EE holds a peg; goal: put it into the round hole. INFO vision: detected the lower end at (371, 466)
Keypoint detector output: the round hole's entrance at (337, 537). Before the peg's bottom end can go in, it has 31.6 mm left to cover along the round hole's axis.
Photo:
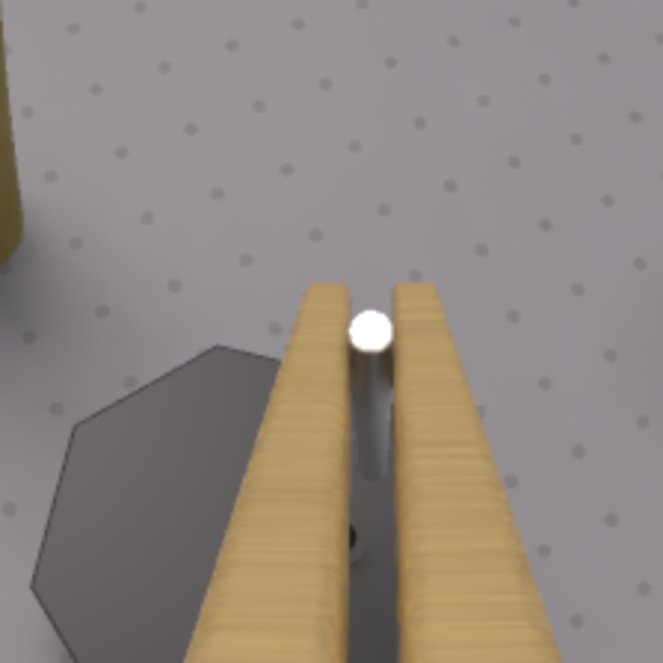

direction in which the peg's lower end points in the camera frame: [-0.01, 0.42, 0.91]
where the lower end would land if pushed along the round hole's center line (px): (341, 507)
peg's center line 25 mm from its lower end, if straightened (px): (403, 422)
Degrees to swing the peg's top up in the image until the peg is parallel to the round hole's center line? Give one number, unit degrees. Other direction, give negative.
1
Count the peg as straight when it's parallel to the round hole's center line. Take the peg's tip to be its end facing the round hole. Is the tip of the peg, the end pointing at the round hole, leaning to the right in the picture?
Yes
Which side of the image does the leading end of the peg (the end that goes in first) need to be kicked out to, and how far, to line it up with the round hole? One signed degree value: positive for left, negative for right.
8°
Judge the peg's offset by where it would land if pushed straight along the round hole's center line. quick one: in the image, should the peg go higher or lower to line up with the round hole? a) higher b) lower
b
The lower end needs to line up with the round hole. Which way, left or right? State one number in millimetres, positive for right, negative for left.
-0.5
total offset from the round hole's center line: 4.5 mm
